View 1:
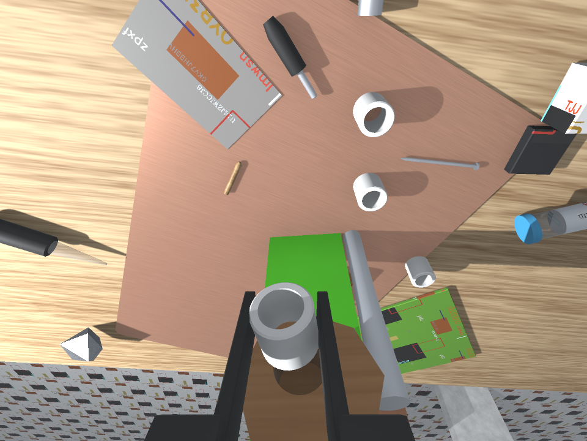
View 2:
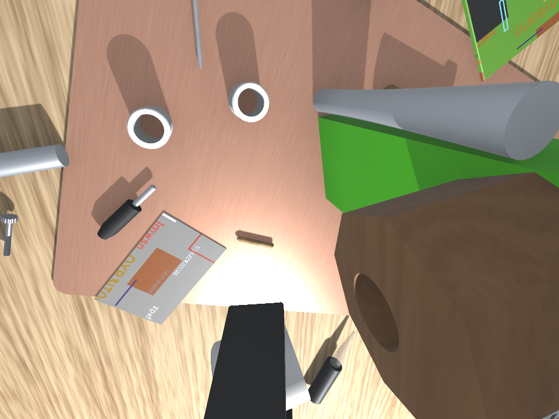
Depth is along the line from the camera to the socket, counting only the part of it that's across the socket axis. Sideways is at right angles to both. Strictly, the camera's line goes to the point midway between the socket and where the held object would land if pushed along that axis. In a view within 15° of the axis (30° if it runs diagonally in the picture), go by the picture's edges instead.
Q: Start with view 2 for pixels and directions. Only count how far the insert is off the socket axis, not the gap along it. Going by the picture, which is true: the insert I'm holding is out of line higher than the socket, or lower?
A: lower

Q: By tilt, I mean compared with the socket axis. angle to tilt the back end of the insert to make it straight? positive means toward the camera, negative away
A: +2.9°

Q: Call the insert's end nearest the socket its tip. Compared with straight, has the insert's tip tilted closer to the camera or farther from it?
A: Closer to the camera.

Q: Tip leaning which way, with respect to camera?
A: Toward the camera.

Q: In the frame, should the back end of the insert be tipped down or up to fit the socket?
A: up

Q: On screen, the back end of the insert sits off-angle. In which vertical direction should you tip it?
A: Up
